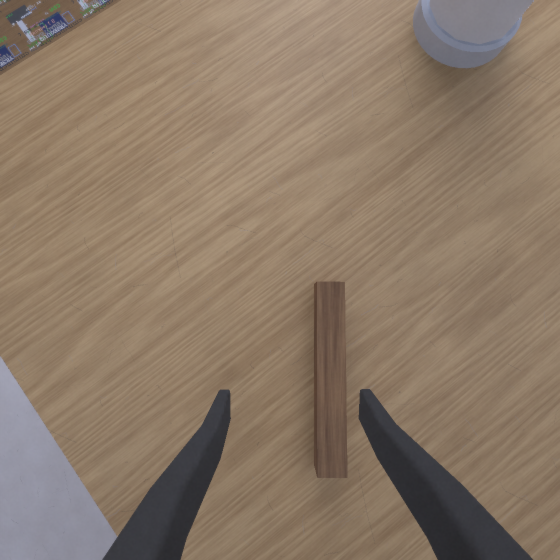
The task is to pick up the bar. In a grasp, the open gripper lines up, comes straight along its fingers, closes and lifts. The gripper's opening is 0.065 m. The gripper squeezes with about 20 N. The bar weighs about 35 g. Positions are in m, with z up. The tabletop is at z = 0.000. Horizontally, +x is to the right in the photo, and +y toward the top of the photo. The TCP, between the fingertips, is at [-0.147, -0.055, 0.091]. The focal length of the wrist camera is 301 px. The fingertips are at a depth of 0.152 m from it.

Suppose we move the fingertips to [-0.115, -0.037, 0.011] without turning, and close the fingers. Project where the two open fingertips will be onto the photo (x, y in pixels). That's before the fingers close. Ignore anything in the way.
[287, 351] and [371, 351]

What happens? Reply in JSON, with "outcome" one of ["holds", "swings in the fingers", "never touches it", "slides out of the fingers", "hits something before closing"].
{"outcome": "holds"}

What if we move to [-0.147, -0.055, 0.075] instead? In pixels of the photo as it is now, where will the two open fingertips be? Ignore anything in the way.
[234, 396] and [351, 396]

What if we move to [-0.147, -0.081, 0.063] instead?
[236, 438] and [347, 437]

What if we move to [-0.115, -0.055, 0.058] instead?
[290, 389] and [396, 389]

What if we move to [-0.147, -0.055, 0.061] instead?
[237, 390] and [345, 390]
